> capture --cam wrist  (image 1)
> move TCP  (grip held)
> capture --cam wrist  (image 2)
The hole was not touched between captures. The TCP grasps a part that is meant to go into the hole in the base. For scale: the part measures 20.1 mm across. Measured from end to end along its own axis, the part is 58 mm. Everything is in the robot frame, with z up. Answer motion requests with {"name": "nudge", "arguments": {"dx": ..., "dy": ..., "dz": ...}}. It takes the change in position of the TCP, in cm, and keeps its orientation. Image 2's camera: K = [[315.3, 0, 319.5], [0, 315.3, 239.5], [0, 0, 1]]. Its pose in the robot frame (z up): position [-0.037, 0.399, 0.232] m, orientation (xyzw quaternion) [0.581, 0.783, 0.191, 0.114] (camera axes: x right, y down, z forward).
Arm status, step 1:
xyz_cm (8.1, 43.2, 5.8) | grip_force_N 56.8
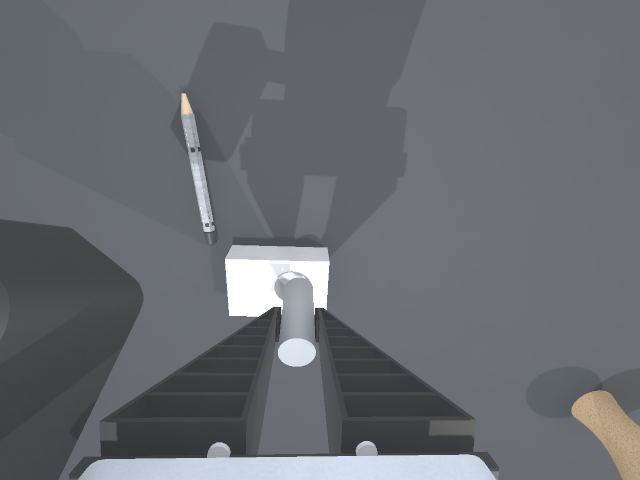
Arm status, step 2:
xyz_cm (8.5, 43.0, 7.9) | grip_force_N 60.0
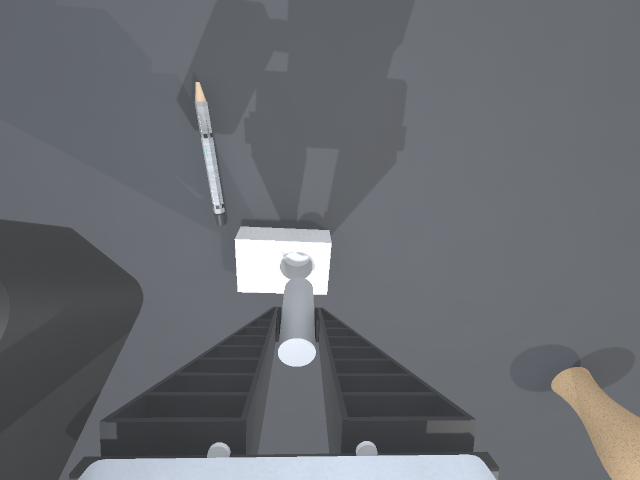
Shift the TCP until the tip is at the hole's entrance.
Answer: {"name": "nudge", "arguments": {"dx": -0.3, "dy": -0.3, "dz": -2.3}}
